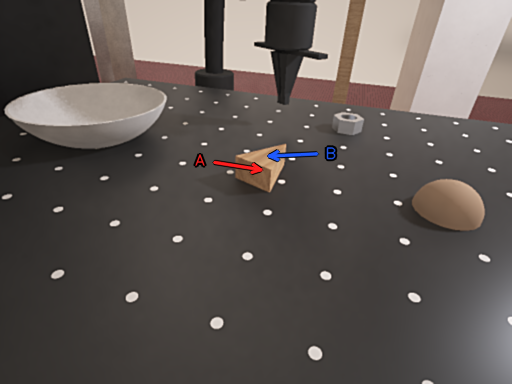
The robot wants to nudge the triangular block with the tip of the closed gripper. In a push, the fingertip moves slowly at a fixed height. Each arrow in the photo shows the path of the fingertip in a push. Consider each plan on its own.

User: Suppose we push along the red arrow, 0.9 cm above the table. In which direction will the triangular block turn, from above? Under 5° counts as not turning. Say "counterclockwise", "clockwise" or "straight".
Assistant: counterclockwise

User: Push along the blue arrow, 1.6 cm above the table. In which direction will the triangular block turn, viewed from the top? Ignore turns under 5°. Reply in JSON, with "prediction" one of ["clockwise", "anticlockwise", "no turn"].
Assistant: {"prediction": "anticlockwise"}
